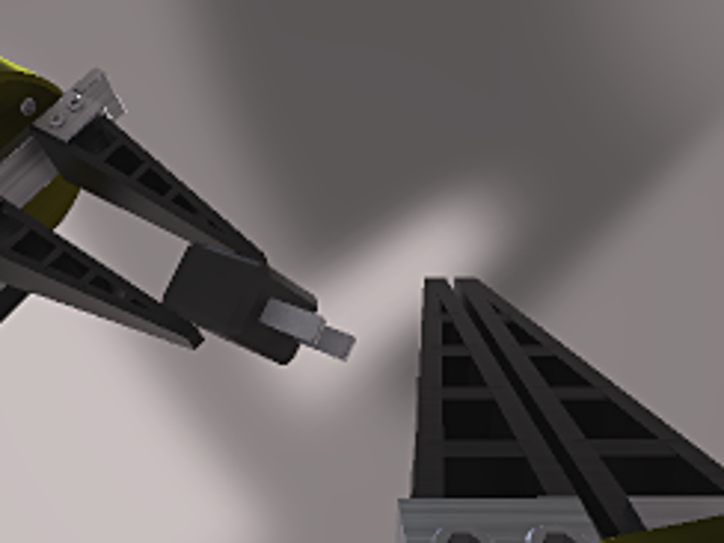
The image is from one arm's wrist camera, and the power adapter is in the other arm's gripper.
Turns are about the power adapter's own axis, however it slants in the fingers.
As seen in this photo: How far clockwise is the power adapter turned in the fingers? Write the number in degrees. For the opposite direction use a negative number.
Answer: -20
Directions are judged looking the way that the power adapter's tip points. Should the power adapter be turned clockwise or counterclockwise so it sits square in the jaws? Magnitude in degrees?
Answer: 20° counterclockwise
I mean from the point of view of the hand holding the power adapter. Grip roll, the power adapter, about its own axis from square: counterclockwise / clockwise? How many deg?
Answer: 20° clockwise
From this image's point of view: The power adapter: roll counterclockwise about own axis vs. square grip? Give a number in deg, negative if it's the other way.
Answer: 20
